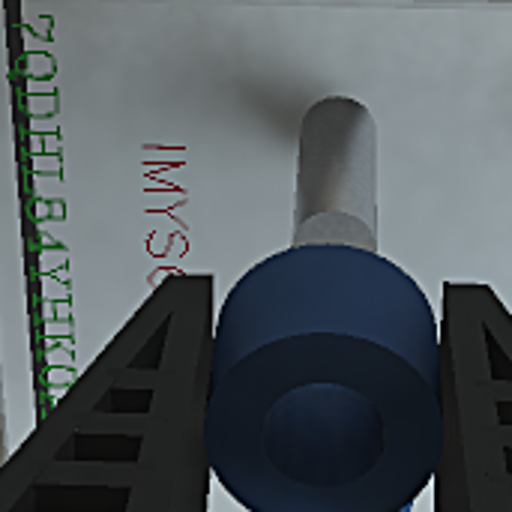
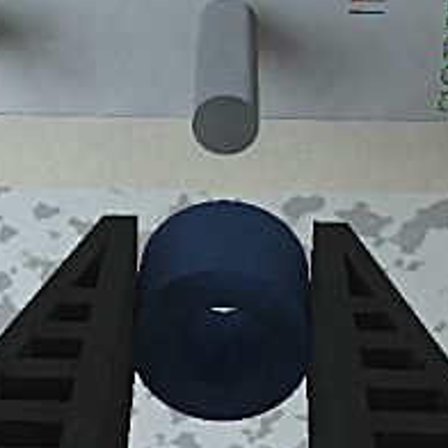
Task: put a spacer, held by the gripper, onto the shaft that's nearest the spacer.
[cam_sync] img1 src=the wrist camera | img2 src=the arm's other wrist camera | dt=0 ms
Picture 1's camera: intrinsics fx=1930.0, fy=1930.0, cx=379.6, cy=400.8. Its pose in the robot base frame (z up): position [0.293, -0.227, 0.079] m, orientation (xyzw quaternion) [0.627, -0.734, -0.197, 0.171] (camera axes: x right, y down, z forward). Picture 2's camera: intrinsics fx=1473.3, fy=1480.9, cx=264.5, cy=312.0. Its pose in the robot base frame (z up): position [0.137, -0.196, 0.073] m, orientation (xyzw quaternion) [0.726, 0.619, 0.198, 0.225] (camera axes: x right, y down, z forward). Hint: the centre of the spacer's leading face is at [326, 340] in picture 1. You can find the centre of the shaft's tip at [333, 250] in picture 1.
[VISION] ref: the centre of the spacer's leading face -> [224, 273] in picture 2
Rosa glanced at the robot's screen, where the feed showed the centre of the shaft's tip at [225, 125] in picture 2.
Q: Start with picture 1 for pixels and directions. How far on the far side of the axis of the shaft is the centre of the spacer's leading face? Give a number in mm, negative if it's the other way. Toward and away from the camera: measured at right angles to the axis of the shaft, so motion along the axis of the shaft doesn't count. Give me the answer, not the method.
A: -4.2
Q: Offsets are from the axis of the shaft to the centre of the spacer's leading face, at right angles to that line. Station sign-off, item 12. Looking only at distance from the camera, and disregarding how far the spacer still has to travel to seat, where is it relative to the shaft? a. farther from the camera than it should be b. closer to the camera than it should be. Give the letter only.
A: b
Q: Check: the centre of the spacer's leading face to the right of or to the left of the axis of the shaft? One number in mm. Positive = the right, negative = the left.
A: -0.3
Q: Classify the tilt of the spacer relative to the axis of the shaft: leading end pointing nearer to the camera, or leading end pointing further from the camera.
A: nearer
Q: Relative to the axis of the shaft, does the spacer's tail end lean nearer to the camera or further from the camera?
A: further
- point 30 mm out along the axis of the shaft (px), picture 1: [327, 415]
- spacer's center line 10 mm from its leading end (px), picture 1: [324, 407]
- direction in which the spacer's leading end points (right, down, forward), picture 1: [-0.01, -0.54, 0.84]
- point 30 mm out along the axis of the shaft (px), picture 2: [222, 264]
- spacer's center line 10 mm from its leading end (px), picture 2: [222, 325]
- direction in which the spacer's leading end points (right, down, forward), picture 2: [-0.01, -0.54, 0.84]
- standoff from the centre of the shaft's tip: 25.3 mm
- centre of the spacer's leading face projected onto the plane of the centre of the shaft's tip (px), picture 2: [226, 157]
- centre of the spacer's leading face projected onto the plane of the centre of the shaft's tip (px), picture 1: [332, 208]
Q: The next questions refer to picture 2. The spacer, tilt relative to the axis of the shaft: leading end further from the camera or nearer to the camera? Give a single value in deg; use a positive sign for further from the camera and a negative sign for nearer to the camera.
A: +2
